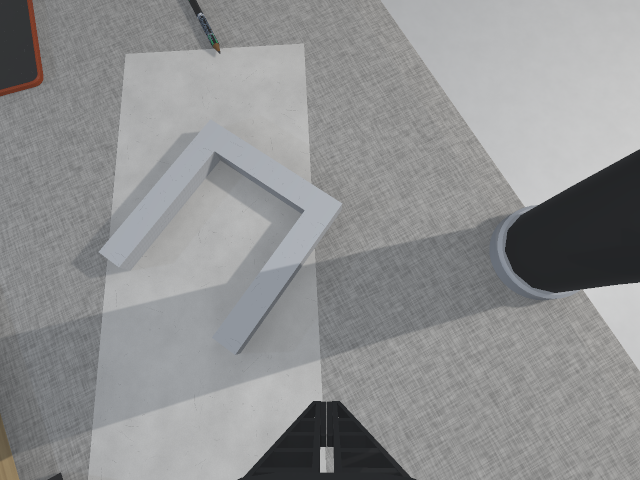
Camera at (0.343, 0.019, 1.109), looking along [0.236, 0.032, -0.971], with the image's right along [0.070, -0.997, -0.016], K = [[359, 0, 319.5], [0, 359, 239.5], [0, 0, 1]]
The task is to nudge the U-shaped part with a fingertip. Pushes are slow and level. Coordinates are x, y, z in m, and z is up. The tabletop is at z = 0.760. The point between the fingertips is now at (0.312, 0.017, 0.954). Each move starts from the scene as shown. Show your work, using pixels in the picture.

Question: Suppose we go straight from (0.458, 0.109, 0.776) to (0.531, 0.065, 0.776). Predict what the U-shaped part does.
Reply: Center of mass: (235, 216)
Path: (243, 201) to (293, 137)
Looking along the push, its line passes 0.001 m left of the center of mass.
That leaves almost no lever to turn it.
Answer: It slides along with almost no turn.

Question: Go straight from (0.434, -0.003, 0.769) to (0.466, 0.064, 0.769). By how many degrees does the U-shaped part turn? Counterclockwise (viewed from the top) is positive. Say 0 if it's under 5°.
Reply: Center of mass: (235, 216)
Path: (354, 233) to (289, 199)
Looking along the push, its line passes 0.041 m right of the center of mass.
Pushing on the right turns it counterclockwise.
Answer: 11

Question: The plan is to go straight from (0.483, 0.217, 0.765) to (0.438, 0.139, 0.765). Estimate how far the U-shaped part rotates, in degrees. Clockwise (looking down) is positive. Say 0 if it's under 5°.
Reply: Center of mass: (235, 216)
Path: (145, 175) to (212, 222)
Looking along the push, its line passes 0.018 m right of the center of mass.
Pushing on the right turns it counterclockwise.
Answer: -11

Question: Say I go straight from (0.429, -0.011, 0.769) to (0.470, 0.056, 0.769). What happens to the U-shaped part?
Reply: Center of mass: (235, 216)
Path: (363, 239) to (298, 195)
Looking along the push, its line passes 0.054 m right of the center of mass.
Pushing on the right turns it counterclockwise.
Answer: It slides, and turns counterclockwise by about 15° (seen from above).

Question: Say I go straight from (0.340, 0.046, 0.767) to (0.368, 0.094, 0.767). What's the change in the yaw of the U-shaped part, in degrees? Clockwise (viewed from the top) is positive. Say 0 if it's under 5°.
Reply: Center of mass: (235, 216)
Path: (297, 329) to (249, 294)
Looking along the push, its line passes 0.054 m left of the center of mass.
Pushing on the left turns it clockwise.
Answer: 9
